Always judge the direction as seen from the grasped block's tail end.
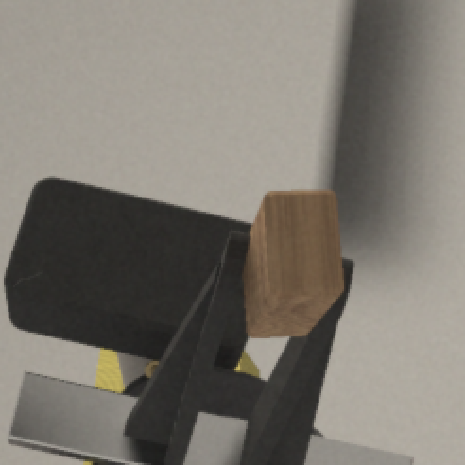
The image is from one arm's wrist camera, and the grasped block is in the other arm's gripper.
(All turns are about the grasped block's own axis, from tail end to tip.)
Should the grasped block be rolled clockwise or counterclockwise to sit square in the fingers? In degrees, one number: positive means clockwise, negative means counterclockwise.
-17
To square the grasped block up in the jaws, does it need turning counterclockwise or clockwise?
counterclockwise
